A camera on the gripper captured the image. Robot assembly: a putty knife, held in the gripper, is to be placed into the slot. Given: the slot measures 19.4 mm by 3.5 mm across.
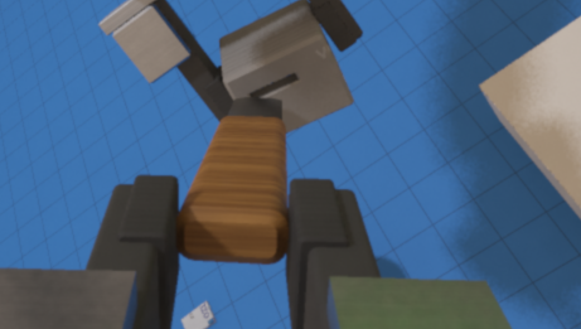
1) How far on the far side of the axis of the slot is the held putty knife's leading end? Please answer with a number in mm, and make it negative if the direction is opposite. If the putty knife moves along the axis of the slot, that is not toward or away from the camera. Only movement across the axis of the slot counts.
2

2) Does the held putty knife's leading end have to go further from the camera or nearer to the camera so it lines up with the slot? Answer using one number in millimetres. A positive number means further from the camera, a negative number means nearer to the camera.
-2

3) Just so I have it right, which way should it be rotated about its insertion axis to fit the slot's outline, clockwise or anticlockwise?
Anticlockwise

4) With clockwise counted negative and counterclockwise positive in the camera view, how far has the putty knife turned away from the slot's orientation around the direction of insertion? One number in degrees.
-27.5°

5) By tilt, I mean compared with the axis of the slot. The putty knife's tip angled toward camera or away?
away

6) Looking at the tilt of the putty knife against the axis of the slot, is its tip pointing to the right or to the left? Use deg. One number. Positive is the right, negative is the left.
3.1

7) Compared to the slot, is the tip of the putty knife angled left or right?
Right.

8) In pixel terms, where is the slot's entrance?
[274, 87]

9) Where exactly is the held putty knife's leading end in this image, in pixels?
[259, 98]

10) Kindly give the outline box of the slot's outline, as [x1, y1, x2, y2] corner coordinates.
[249, 73, 299, 101]

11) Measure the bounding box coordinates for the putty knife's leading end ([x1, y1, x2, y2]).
[246, 96, 272, 99]

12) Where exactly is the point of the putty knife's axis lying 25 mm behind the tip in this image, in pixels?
[256, 109]

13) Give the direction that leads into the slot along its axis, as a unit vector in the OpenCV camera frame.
[-0.04, -0.48, 0.88]

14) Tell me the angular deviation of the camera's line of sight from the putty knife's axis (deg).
9.4

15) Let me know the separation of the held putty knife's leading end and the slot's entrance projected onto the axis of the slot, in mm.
2

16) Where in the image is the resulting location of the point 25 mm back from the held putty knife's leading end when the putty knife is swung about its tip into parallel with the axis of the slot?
[266, 133]
